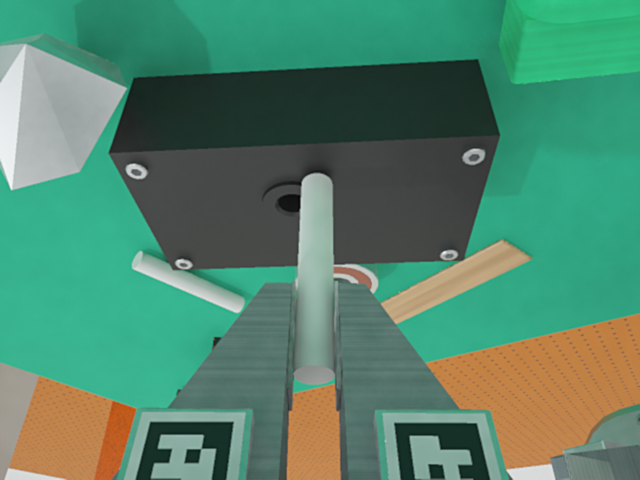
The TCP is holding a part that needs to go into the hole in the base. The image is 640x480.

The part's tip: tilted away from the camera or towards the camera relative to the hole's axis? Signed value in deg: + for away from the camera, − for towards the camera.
6
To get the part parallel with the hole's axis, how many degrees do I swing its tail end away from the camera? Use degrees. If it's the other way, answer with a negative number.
6
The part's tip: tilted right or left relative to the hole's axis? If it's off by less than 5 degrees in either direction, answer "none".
none
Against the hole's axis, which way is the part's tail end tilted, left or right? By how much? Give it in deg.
left, 1 degree
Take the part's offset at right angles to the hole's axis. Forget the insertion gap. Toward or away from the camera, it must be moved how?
Away from the camera
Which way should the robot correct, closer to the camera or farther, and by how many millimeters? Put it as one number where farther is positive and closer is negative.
+9.4 mm
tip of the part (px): (317, 185)
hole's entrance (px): (292, 205)
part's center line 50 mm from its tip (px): (314, 357)
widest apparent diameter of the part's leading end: 30 px
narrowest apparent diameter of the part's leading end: 22 px
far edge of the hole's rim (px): (292, 214)
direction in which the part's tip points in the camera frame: [0.01, -0.75, 0.66]
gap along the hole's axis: 0.6 mm
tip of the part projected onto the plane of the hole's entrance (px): (317, 183)
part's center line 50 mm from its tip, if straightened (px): (315, 368)
